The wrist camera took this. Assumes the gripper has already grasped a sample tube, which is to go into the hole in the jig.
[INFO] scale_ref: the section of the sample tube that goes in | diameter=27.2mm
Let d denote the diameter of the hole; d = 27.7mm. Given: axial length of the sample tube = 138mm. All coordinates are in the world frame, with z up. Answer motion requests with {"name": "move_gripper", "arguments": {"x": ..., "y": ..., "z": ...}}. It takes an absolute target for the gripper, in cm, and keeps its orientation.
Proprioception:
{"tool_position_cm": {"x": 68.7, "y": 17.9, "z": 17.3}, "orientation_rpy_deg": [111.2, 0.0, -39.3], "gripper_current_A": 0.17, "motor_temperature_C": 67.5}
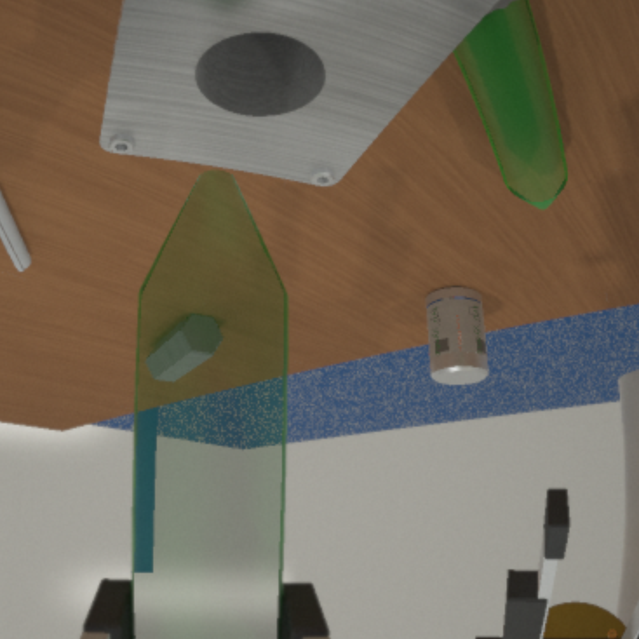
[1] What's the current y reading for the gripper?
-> 17.9

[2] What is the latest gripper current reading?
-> 0.17 A

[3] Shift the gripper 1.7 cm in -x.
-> {"name": "move_gripper", "arguments": {"x": 67.0, "y": 17.9, "z": 17.3}}

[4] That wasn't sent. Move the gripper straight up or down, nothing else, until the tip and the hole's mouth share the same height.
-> {"name": "move_gripper", "arguments": {"x": 68.7, "y": 17.9, "z": 14.6}}
